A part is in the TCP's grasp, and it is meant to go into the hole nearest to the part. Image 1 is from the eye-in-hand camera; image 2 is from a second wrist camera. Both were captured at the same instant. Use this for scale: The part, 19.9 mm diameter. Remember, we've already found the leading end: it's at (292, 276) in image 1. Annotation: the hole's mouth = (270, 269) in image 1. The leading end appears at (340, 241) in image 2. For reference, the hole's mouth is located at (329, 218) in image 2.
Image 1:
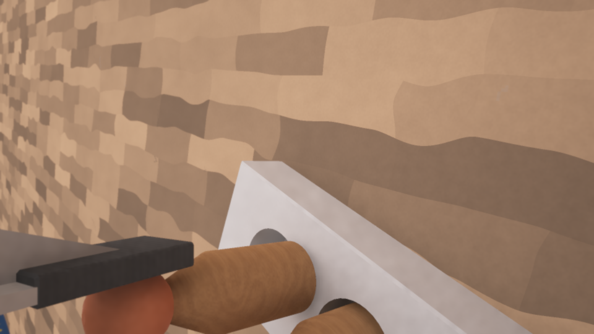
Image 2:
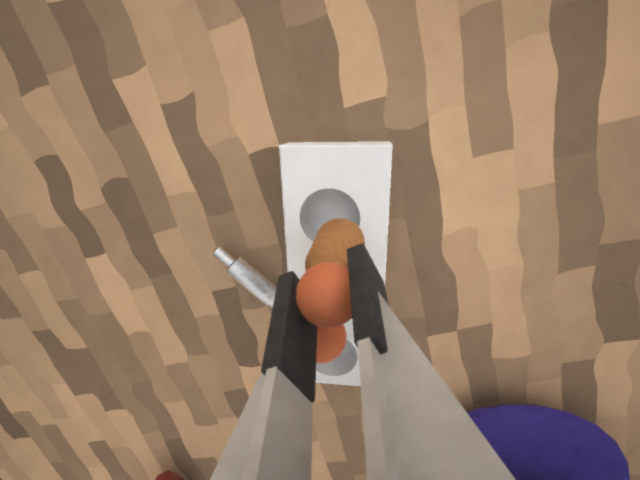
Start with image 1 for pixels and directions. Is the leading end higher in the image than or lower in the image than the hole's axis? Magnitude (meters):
0.0034 m lower

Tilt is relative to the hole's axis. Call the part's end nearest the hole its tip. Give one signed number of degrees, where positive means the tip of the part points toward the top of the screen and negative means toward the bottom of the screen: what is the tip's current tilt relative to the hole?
-2

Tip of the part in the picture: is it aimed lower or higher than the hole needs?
lower

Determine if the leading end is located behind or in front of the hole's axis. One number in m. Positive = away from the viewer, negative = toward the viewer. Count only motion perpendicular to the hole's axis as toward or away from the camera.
-0.0098

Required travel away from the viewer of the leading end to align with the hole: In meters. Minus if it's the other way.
0.0098
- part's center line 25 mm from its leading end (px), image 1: (215, 291)
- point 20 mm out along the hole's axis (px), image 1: (213, 281)
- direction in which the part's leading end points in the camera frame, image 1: [0.75, 0.02, 0.66]
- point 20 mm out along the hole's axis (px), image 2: (322, 235)
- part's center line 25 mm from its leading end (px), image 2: (334, 265)
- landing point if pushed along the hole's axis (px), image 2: (340, 241)
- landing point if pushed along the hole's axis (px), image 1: (294, 275)

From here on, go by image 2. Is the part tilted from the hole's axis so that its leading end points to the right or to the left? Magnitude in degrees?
0°

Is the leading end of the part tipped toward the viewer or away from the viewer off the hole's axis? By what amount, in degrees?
2° away

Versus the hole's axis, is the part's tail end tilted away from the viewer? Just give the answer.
no
